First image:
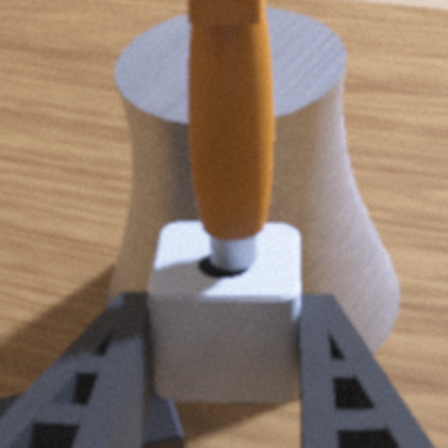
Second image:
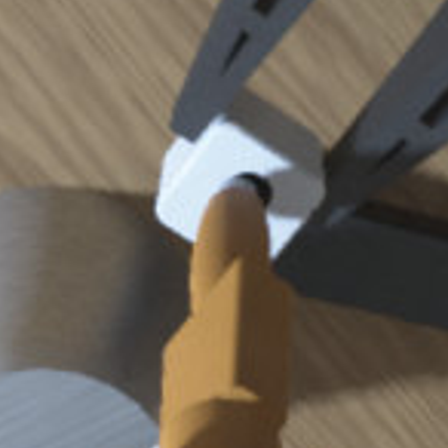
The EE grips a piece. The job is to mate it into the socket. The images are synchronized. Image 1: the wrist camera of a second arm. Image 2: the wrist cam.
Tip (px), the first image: (234, 258)
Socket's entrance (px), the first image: (224, 264)
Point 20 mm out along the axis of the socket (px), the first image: (219, 117)
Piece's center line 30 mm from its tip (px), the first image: (229, 30)
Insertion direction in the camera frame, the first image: [0.00, 0.96, 0.27]
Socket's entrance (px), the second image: (248, 193)
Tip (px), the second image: (235, 196)
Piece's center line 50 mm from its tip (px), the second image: (224, 401)
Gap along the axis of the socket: 0 mm
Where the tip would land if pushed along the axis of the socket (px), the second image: (235, 196)
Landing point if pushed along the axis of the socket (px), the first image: (234, 259)
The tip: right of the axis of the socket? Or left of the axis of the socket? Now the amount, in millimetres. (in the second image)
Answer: Left, 2 mm
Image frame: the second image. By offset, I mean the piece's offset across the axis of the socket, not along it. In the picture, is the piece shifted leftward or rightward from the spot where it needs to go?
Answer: It's shifted leftward.
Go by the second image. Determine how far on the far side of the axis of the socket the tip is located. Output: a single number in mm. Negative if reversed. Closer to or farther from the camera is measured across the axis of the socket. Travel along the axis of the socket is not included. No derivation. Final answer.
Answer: 0
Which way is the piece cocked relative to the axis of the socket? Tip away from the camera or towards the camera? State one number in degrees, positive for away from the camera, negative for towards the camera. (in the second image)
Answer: 0
